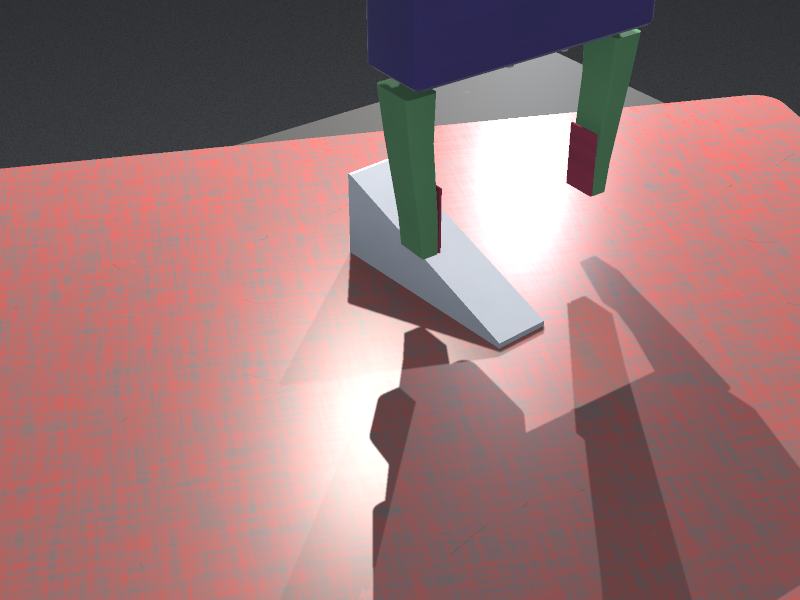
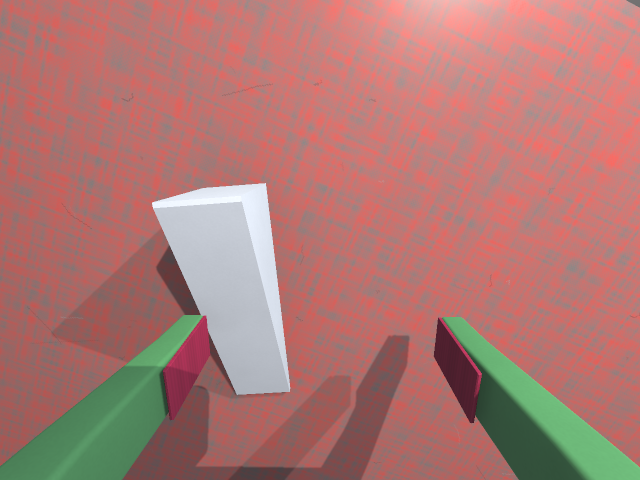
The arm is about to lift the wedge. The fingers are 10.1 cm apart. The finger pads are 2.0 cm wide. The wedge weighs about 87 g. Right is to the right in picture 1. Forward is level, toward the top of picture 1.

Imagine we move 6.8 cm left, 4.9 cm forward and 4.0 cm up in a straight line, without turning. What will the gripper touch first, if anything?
Nothing
